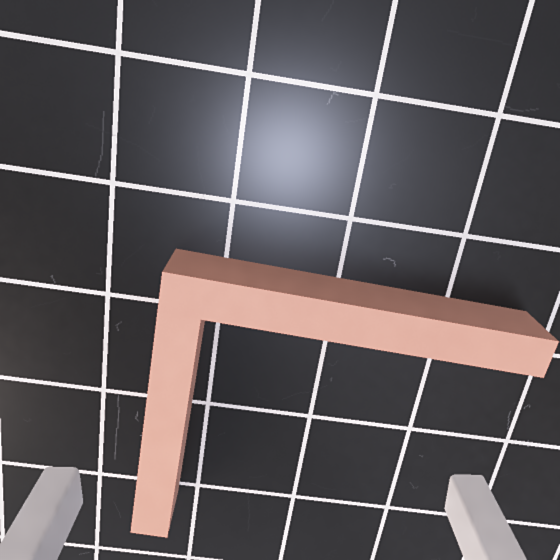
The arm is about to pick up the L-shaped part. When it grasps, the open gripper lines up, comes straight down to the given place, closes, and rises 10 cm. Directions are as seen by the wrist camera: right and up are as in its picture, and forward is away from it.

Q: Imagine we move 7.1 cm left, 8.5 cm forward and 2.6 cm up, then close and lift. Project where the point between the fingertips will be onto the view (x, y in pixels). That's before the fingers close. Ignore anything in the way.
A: (103, 349)

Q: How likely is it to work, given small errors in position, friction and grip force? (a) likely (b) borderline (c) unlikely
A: a
